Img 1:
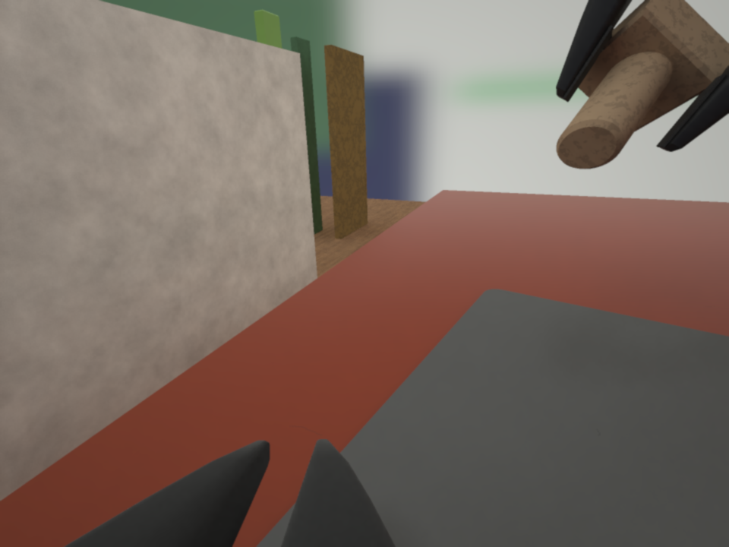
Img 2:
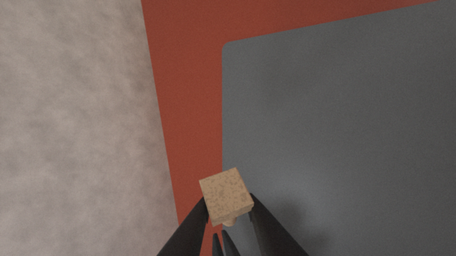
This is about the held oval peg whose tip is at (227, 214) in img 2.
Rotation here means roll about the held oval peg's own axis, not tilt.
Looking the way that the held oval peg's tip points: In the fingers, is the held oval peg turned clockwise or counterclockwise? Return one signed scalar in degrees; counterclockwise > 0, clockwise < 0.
19.4
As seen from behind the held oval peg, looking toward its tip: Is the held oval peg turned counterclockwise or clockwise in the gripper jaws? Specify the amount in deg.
counterclockwise, 19.4 degrees
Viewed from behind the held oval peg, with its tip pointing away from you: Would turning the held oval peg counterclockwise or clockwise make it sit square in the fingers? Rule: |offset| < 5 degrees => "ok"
clockwise
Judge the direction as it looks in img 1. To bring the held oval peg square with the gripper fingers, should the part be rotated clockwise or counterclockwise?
counterclockwise
